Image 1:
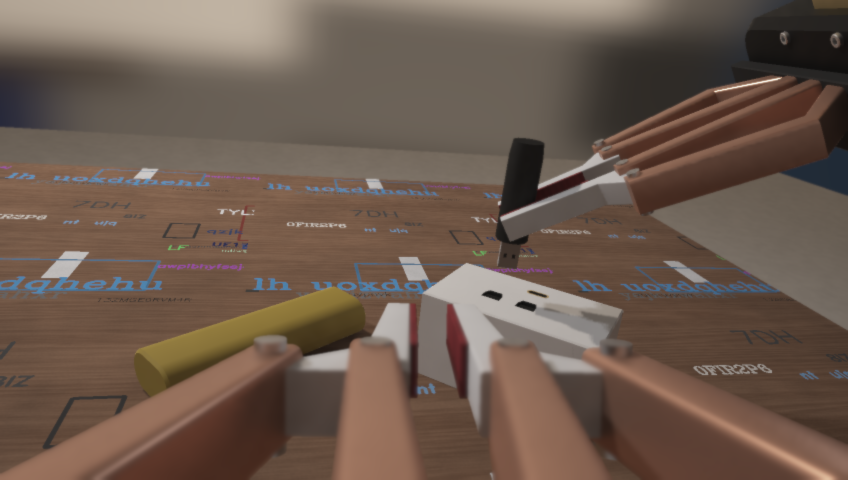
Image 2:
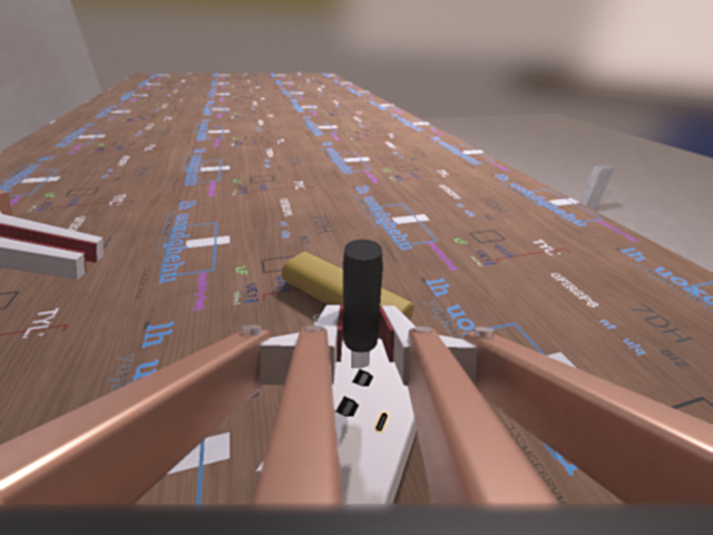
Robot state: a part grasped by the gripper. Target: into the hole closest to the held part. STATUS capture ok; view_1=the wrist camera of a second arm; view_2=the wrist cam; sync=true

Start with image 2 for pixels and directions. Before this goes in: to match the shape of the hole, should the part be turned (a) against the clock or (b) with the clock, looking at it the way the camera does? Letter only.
b
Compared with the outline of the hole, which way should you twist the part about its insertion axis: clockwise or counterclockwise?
Twist it clockwise.
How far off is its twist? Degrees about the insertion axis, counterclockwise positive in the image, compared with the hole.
+25
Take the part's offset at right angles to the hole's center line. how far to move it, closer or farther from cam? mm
farther, 3.5 mm
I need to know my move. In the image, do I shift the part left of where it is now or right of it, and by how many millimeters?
Right of it, 1.8 mm
